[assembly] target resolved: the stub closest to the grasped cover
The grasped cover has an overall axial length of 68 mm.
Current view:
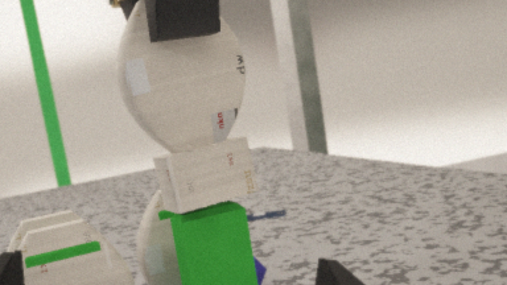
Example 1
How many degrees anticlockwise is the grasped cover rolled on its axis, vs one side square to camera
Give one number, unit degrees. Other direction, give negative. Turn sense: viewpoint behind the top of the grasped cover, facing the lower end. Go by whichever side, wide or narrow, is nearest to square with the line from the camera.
18.7
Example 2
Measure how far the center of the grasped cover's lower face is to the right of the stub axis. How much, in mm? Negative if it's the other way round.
2
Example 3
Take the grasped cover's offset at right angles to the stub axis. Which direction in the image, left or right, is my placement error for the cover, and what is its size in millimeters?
Right, 2 mm
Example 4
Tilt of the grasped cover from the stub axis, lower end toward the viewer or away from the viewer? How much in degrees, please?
Toward, 1.0°
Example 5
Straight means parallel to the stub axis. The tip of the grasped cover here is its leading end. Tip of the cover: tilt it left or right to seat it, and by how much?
Left by 3.5°
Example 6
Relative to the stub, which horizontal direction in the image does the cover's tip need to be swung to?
Left
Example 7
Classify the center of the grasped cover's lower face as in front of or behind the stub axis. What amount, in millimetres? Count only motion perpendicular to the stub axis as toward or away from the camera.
Unclear from this view: probably between 10 mm in front and 1 mm behind. A closer look or another angle would help.
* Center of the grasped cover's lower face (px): (211, 200)
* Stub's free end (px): (206, 207)
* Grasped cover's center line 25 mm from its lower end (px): (194, 127)
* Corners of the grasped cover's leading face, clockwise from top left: (164, 210), (240, 188), (260, 191), (179, 214)
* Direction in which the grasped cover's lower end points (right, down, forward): [0.23, 0.96, 0.13]
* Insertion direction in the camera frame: [0.17, 0.97, 0.15]
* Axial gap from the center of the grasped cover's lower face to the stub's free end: 2 mm
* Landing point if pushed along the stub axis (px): (212, 207)
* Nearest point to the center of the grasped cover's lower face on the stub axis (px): (205, 200)
